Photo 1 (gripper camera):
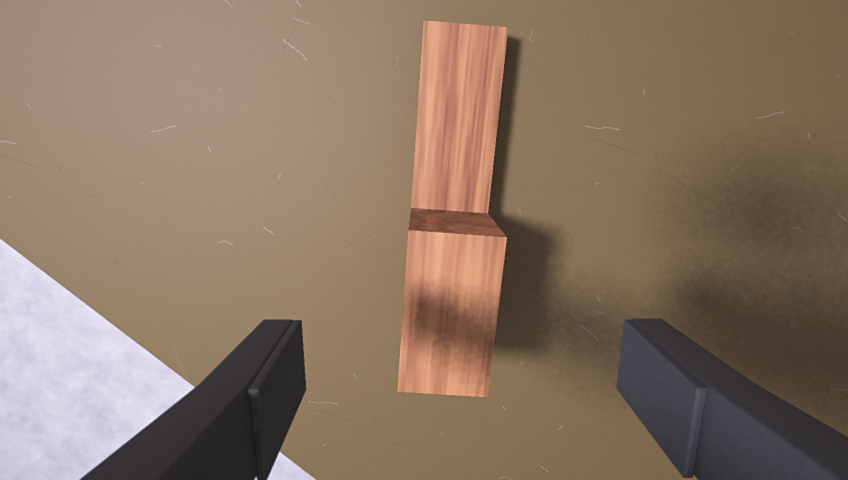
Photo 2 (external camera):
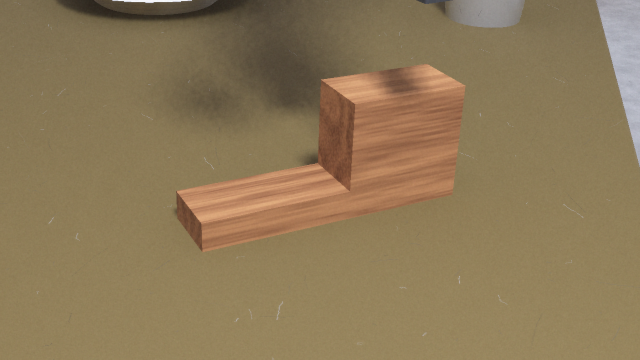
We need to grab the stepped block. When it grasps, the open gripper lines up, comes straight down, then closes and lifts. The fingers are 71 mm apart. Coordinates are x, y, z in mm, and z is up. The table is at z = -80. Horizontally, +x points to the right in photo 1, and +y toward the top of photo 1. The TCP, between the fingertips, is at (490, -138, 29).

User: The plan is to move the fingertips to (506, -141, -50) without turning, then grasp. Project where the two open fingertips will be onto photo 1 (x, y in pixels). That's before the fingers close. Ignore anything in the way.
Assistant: (395, 264) and (574, 264)

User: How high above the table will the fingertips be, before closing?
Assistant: 30 mm

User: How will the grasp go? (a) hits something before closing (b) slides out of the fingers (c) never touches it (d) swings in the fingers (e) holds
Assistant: e

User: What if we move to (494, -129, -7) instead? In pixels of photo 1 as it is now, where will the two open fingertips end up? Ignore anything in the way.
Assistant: (346, 269) and (585, 269)

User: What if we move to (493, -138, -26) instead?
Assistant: (352, 277) and (559, 276)

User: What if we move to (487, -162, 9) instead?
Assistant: (318, 399) and (572, 398)

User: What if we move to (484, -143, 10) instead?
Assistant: (301, 339) and (566, 338)
